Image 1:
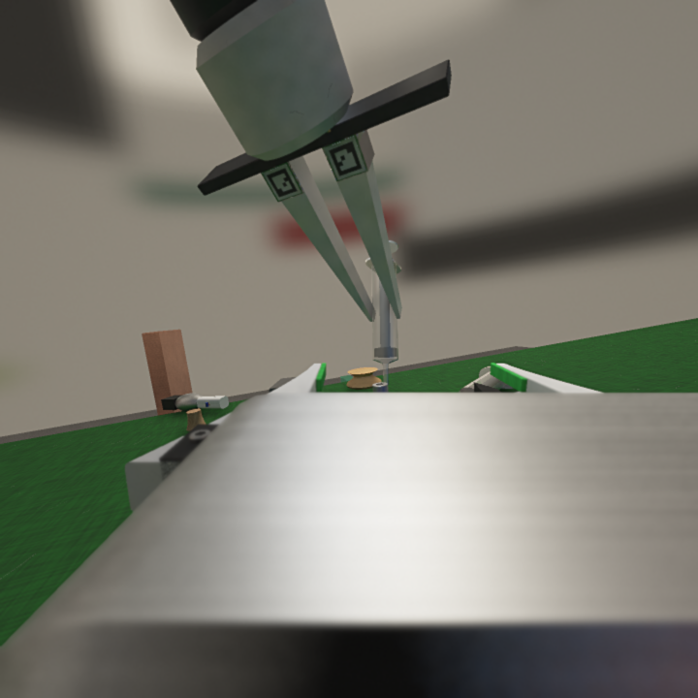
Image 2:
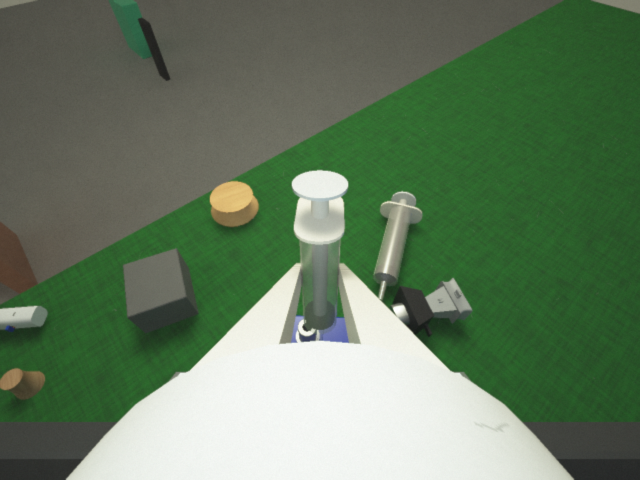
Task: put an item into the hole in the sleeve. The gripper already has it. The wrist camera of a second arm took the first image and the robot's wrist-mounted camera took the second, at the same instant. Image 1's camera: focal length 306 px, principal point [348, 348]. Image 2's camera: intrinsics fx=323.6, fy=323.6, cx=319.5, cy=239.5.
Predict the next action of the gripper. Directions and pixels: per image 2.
Tilt the item's upper end 15° toward the viewer, pivoting on its bottom. Move the item 8 mm to the left and 9 mm away from the viewer. Then guide it straight in.
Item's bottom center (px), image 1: [386, 385]
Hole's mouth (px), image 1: [380, 384]
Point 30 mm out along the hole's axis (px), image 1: [375, 346]
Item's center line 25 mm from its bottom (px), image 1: [385, 351]
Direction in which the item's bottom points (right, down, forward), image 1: [0.00, 0.99, -0.12]
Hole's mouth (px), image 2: [307, 326]
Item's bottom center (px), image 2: [320, 339]
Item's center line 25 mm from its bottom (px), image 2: [320, 313]
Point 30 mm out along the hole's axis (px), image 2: [305, 306]
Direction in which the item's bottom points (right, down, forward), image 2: [0.00, 0.78, 0.62]
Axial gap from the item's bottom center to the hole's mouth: 2 mm
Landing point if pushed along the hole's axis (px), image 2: [319, 340]
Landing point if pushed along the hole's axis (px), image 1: [386, 387]
